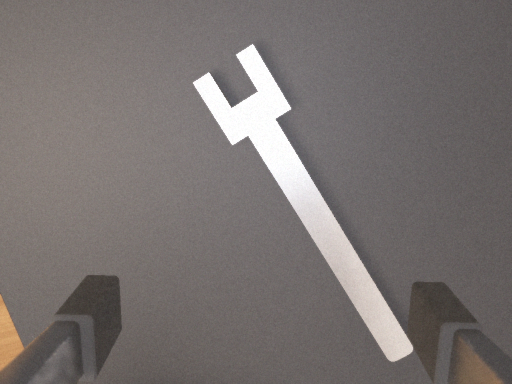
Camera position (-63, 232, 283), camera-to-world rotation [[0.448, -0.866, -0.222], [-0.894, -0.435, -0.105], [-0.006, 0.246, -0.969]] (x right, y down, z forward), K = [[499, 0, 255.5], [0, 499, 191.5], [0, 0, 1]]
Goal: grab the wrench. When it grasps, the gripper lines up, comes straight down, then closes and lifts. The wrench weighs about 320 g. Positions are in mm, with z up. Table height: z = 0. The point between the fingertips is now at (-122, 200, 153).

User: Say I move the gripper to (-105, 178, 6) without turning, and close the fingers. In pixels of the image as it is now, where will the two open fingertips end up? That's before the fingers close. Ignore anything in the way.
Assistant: (239, 175) and (383, 178)

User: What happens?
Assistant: It's held firmly, and lifts cleanly.

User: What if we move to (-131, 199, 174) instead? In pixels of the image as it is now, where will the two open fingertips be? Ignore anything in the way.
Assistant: (87, 375) and (418, 382)

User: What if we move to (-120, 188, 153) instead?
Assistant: (164, 316) and (450, 322)

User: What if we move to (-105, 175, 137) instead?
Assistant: (230, 268) and (491, 274)

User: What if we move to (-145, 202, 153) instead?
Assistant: (87, 364) and (365, 370)

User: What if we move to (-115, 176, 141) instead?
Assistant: (212, 297) and (476, 303)

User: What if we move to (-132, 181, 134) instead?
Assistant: (180, 325) and (428, 330)

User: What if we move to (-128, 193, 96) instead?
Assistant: (169, 257) and (374, 261)
